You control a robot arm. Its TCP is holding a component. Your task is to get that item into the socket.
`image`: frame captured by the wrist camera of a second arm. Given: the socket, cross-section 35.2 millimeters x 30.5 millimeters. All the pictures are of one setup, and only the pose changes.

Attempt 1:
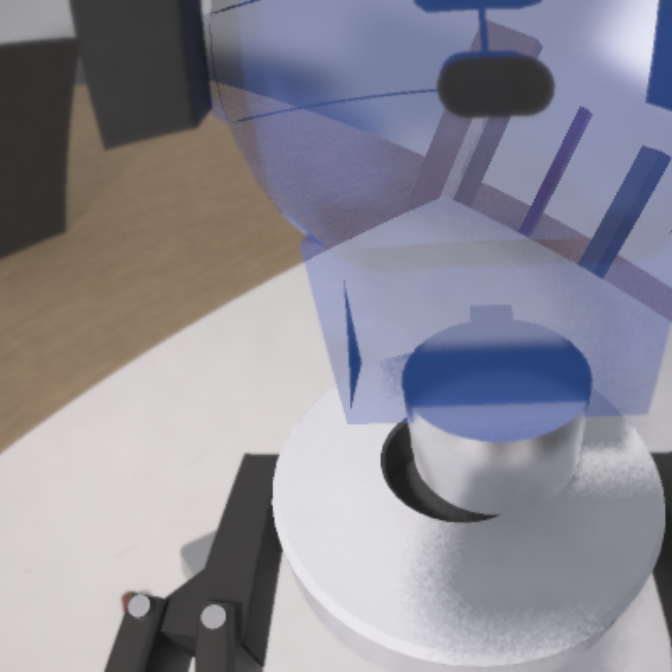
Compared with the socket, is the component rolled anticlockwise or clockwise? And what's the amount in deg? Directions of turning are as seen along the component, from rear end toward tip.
clockwise, 2 degrees
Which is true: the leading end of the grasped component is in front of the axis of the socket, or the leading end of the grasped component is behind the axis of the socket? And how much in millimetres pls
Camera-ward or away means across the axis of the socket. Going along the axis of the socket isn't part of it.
in front, 7 mm
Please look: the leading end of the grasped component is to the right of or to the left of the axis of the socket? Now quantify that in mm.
right, 7 mm
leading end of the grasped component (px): (496, 449)
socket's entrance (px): (459, 457)
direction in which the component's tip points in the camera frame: [0.11, 0.73, 0.67]

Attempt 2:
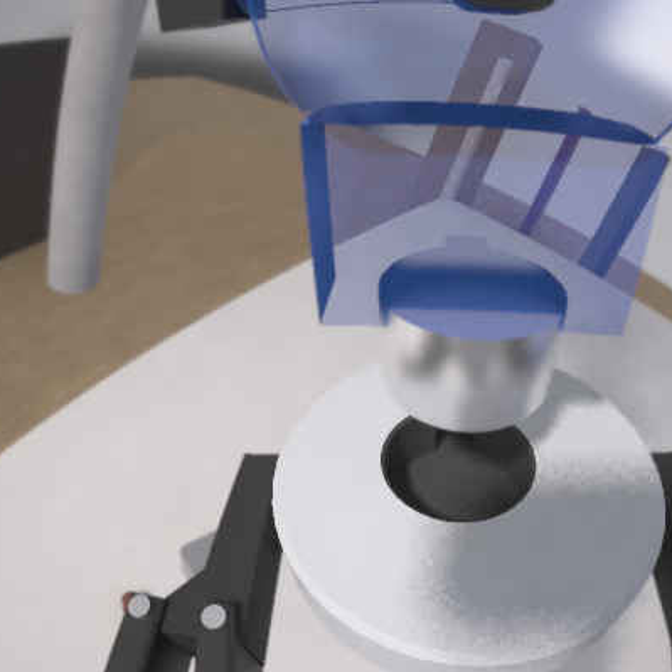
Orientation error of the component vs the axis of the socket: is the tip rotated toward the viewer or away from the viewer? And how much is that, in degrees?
0 degrees
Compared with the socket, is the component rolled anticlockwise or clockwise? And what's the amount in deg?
0 degrees
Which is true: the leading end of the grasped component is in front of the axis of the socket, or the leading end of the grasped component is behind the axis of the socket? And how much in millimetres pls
0 mm
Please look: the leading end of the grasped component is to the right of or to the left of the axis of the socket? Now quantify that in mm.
0 mm
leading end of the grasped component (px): (465, 375)
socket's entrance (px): (459, 457)
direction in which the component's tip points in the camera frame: [-0.01, 0.74, 0.68]

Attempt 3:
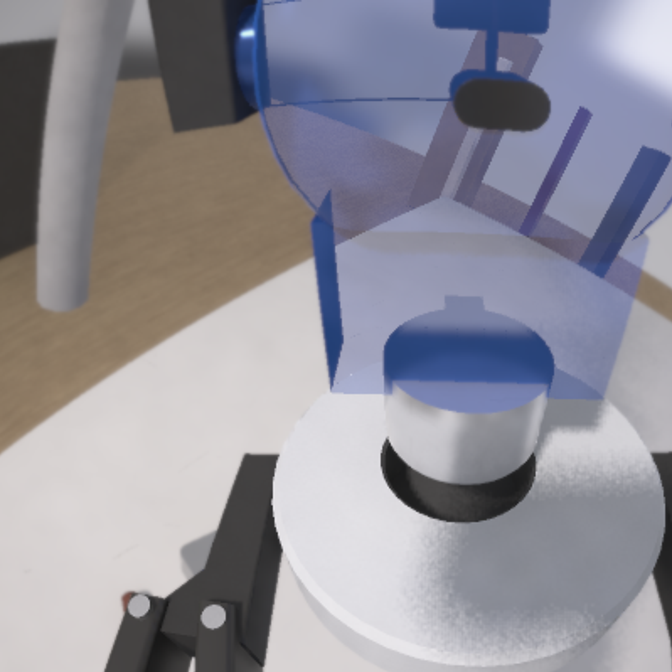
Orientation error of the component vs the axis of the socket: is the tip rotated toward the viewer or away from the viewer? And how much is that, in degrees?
0 degrees
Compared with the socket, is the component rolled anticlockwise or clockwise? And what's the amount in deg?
0 degrees
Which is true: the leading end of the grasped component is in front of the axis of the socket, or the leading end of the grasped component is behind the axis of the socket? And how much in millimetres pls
0 mm
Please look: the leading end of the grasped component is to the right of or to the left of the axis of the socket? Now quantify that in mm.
0 mm
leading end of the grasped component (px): (462, 428)
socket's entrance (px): (459, 457)
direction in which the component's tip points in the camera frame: [0.00, 0.74, 0.68]

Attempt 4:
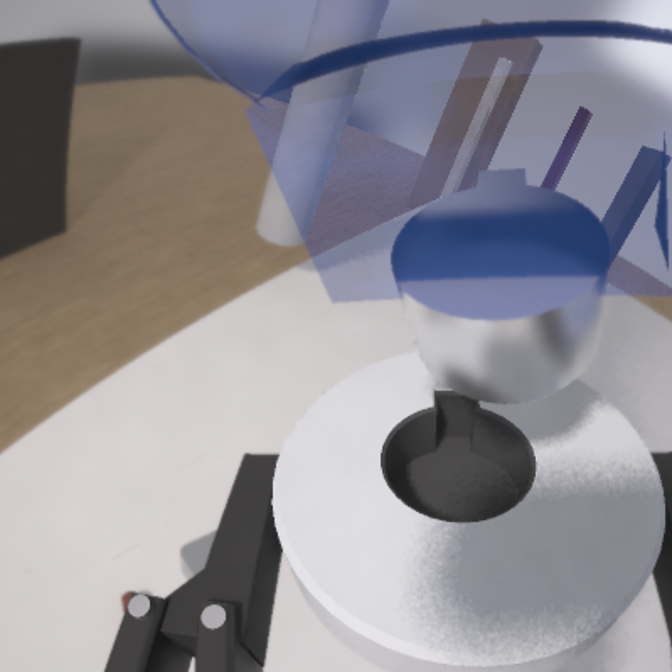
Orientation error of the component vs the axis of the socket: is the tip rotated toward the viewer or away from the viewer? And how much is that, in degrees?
away, 15 degrees
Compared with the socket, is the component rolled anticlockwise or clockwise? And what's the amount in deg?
clockwise, 9 degrees
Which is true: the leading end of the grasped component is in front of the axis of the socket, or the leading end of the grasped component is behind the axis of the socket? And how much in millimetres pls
in front, 2 mm
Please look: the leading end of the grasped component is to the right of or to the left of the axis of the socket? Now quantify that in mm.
right, 6 mm
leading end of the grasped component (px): (508, 330)
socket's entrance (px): (459, 457)
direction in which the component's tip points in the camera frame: [0.21, 0.56, 0.81]
